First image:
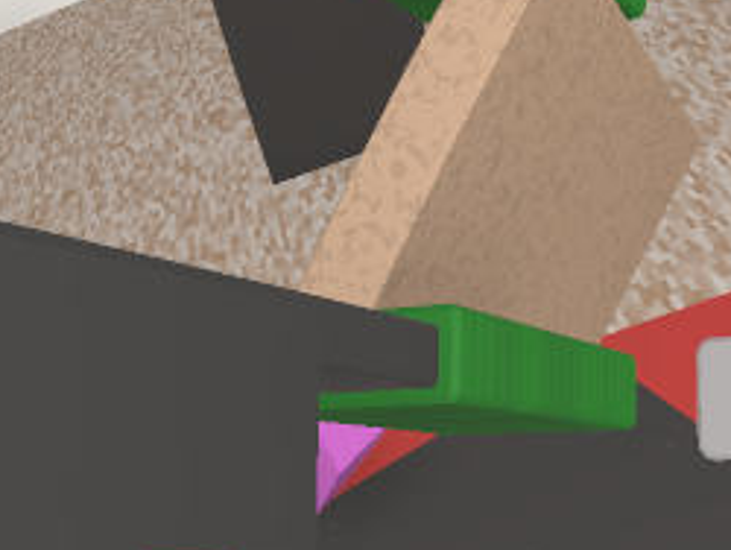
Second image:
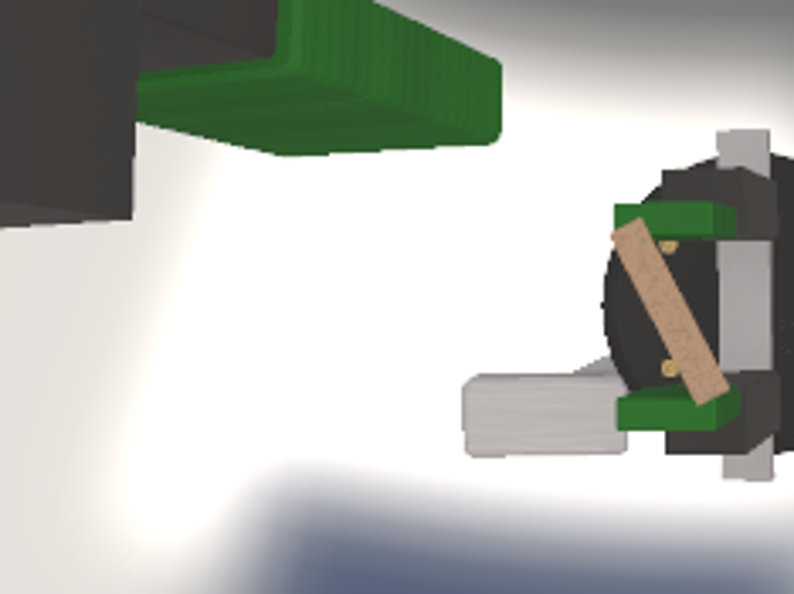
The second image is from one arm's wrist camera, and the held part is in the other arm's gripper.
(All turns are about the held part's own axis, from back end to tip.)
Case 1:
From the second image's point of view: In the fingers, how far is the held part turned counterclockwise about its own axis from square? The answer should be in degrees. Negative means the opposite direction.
+26.5
